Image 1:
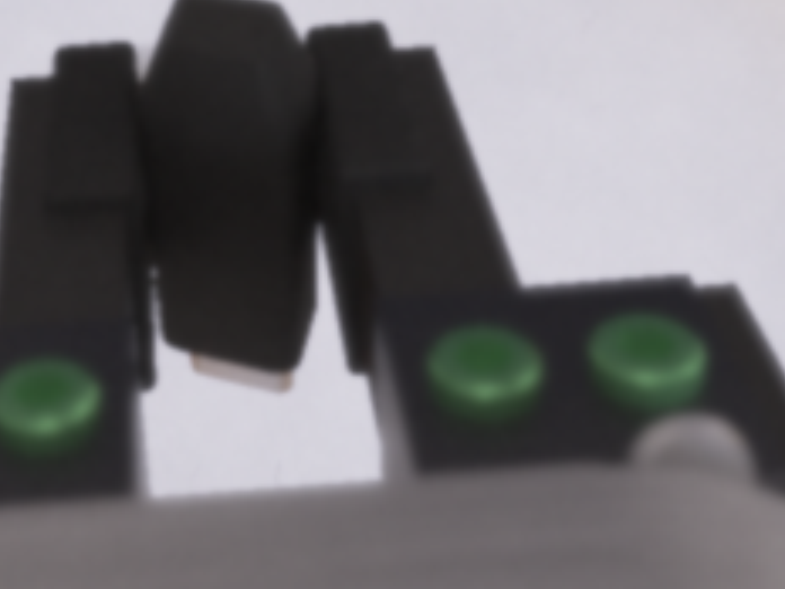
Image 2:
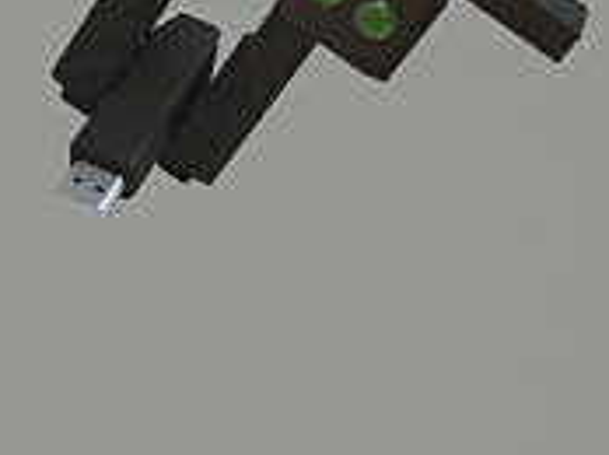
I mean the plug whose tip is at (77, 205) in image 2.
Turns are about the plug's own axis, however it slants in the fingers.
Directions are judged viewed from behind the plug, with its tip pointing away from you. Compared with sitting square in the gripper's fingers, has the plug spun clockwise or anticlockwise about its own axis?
clockwise
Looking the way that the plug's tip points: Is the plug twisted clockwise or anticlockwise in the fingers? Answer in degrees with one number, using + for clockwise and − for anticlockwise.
20
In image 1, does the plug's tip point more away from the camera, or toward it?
away
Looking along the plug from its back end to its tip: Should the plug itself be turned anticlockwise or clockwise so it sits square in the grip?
anticlockwise
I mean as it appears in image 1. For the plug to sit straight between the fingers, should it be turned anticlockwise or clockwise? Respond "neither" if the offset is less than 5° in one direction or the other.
anticlockwise
